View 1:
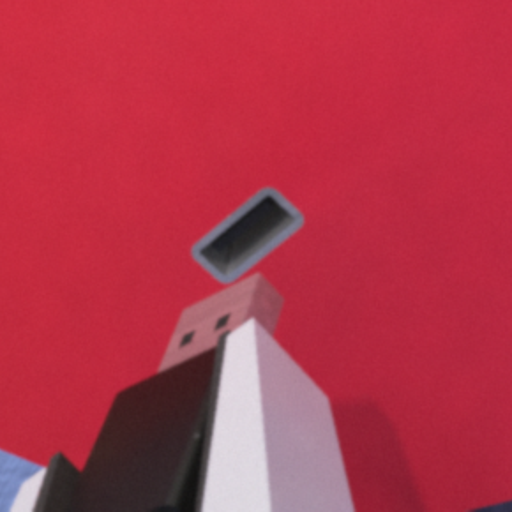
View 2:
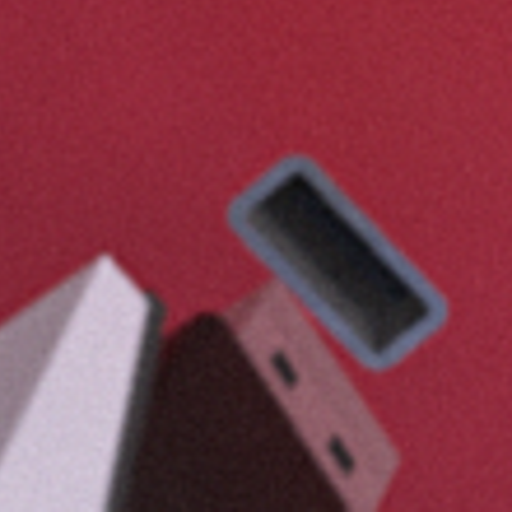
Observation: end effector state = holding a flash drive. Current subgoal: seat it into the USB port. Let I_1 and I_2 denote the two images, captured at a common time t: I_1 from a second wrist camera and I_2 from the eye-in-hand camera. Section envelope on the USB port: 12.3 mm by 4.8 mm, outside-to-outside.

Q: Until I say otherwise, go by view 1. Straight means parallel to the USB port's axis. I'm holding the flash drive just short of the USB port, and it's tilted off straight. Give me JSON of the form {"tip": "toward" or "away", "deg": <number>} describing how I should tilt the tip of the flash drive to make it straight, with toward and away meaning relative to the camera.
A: {"tip": "away", "deg": 9.9}
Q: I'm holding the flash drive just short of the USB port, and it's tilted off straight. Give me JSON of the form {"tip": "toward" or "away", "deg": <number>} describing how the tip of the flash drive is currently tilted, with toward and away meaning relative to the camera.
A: {"tip": "toward", "deg": 9.9}
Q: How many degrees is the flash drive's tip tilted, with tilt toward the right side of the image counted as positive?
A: 7.1°
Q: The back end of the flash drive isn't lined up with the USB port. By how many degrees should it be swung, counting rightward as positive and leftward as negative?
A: +7.1°
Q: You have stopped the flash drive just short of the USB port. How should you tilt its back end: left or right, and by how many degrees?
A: Right, 7.1°
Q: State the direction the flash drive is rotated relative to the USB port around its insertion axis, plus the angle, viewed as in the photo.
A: clockwise, 4.9°
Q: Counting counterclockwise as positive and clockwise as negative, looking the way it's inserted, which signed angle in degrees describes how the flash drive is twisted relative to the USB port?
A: -4.9°
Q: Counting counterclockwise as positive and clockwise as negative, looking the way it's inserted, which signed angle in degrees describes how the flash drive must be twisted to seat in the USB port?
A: 4.9°
